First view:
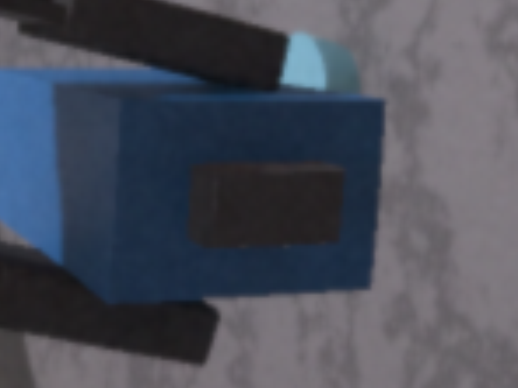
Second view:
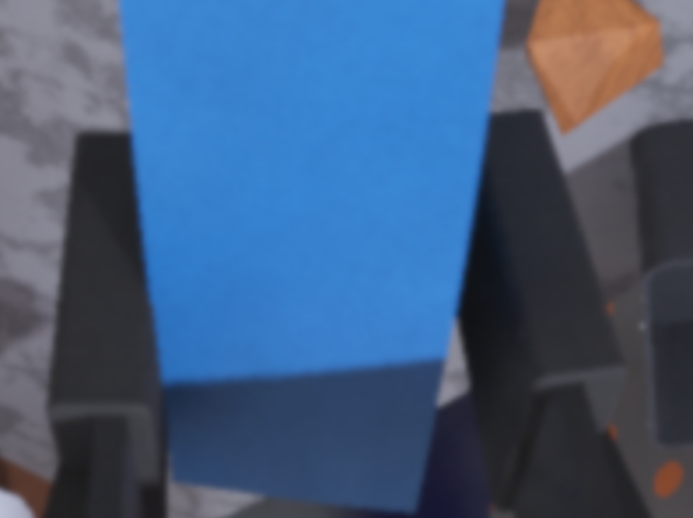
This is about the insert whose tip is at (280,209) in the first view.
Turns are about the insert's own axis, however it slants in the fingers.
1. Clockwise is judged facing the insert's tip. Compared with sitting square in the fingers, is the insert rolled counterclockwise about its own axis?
Yes

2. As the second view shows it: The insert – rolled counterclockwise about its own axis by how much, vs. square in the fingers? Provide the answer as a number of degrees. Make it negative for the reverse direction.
-12.3

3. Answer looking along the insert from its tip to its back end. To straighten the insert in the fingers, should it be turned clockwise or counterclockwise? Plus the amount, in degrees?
Clockwise, 12.3°

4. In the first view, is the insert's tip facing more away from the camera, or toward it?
Toward
